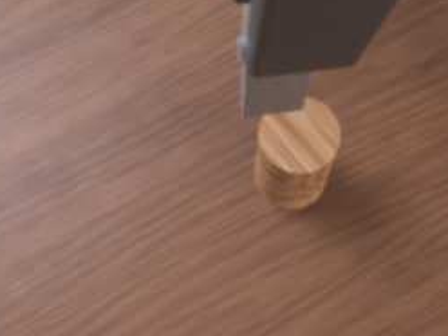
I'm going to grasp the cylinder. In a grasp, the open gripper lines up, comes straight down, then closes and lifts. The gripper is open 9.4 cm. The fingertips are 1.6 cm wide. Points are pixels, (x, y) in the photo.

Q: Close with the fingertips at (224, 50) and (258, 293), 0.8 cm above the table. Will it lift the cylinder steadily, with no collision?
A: No.
